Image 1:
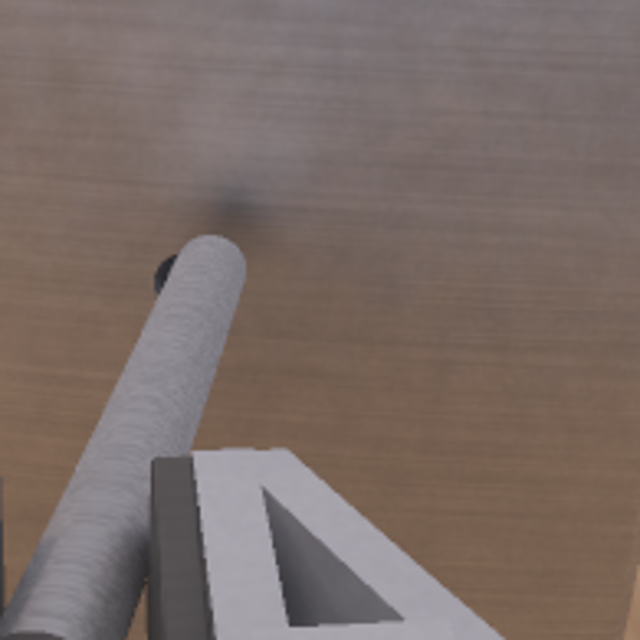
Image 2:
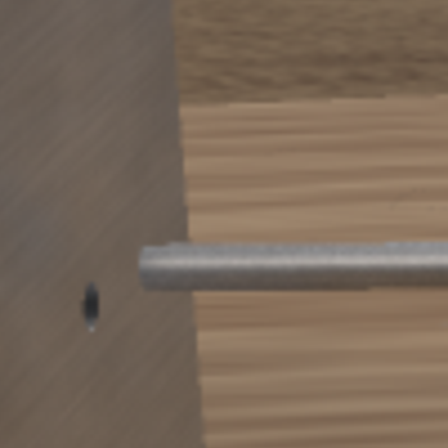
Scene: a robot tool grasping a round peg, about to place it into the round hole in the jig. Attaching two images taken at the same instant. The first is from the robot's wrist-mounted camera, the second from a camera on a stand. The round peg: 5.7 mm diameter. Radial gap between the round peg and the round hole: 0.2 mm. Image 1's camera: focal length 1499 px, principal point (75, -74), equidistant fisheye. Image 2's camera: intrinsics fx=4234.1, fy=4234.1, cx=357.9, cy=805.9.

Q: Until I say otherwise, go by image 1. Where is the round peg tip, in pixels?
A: (211, 268)
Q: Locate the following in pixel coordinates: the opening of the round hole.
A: (188, 284)
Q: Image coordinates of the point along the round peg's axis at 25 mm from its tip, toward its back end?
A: (164, 388)
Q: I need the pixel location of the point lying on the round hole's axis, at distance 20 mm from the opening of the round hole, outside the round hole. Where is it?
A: (155, 383)
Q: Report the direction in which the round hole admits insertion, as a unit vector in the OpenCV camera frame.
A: [0.19, -0.14, 0.97]
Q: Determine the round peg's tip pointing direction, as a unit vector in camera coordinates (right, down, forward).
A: [0.21, -0.09, 0.97]
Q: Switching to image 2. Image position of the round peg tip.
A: (146, 268)
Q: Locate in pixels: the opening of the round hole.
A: (91, 306)
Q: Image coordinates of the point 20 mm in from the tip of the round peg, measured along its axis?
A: (299, 267)
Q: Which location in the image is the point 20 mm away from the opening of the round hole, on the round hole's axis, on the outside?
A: (244, 311)
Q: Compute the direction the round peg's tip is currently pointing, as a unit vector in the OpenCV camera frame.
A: [-0.96, -0.03, 0.28]
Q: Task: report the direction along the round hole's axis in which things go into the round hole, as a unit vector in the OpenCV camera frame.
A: [-0.97, -0.06, 0.25]
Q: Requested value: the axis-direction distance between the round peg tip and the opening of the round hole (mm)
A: 6.9
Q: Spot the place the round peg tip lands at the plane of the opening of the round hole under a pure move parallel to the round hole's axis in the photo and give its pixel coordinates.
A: (94, 266)
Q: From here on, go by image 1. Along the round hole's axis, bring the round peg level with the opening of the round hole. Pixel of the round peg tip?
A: (219, 239)
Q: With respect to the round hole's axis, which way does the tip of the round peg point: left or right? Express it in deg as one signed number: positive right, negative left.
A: 2
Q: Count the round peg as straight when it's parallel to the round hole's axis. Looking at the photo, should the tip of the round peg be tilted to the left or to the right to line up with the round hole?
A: To the left.
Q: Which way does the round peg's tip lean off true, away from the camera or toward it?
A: Away
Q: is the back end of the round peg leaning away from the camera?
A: no
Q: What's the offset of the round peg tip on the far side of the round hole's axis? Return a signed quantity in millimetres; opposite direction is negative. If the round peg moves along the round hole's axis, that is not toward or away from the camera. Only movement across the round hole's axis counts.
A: -4.8
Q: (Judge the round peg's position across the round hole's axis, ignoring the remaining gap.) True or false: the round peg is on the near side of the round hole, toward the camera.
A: True
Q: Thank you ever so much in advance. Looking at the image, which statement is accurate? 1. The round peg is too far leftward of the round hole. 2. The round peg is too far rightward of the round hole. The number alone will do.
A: 2
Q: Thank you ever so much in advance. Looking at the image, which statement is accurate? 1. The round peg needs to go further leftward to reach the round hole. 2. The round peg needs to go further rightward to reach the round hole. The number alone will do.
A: 1
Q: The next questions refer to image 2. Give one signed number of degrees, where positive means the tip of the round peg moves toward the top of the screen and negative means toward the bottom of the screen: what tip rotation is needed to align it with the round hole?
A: 2
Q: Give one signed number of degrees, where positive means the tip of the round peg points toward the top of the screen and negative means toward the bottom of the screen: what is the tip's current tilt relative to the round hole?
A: -2
